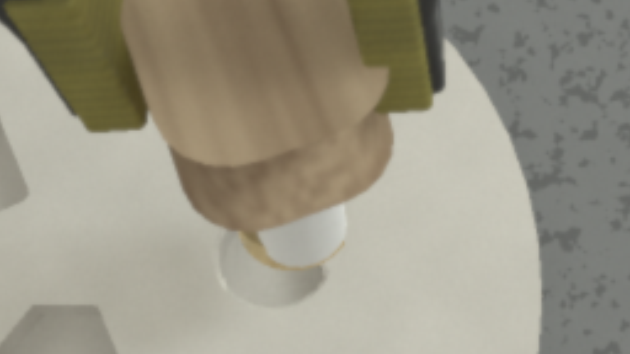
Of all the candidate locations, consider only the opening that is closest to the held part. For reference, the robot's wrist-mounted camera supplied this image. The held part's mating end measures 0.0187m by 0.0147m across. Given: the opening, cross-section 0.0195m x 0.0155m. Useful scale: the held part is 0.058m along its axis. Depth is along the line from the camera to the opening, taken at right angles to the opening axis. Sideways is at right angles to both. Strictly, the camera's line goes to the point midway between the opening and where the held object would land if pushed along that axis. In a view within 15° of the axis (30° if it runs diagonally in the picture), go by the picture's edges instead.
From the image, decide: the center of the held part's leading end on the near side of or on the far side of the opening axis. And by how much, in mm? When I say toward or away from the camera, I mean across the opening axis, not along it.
near side, 2.8 mm
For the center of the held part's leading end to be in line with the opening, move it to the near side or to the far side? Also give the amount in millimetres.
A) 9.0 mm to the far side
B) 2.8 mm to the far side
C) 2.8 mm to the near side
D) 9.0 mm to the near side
B
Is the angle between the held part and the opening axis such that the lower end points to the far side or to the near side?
near side
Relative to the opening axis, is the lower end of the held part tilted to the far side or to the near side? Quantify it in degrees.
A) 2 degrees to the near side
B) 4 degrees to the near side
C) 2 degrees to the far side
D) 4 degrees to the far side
A
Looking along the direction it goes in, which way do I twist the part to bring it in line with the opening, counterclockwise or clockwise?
Twist it 5° counterclockwise.
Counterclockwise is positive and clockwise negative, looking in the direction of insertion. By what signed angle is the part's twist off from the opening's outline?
-5°
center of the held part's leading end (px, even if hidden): [296, 218]
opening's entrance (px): [275, 251]
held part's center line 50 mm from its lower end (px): [256, 56]
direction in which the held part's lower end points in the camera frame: [-0.08, 0.51, 0.86]
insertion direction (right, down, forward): [-0.07, 0.48, 0.87]
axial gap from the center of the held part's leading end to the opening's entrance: 17.3 mm
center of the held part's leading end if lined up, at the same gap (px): [261, 213]
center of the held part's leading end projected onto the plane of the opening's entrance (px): [308, 255]
